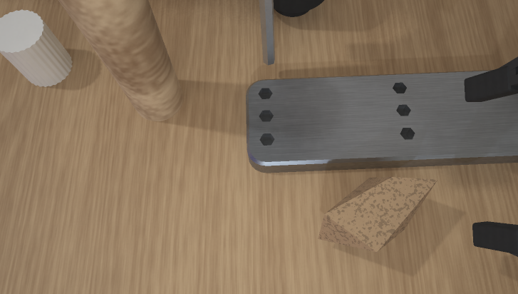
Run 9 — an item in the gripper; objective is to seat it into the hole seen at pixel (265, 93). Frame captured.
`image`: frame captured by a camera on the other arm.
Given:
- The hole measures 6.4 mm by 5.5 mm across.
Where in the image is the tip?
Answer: (269, 61)
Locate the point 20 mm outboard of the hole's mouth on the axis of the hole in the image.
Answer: (263, 66)
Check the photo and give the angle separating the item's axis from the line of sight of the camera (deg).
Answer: 42
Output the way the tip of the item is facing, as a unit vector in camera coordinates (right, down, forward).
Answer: [0.03, 0.45, 0.89]
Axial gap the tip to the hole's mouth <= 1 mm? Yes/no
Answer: Yes
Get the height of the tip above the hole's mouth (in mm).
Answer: 0.4
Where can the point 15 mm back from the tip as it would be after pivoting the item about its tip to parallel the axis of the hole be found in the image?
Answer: (268, 39)
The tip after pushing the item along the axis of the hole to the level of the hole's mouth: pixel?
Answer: (269, 61)
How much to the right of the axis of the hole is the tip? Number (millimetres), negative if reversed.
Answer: 2.3
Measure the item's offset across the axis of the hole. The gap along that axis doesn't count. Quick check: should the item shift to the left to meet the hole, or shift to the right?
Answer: It should shift to the left.
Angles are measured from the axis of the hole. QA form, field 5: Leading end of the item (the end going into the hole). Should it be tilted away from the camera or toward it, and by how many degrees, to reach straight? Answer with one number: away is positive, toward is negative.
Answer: 6°
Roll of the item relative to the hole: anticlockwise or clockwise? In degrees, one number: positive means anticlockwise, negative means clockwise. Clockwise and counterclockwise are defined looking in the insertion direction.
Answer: 18
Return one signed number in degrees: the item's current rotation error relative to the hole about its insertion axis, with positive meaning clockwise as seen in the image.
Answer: -18
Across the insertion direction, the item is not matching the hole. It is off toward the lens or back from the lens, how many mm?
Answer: Back from the lens, 16.6 mm.
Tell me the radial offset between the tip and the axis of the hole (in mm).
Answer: 16.8
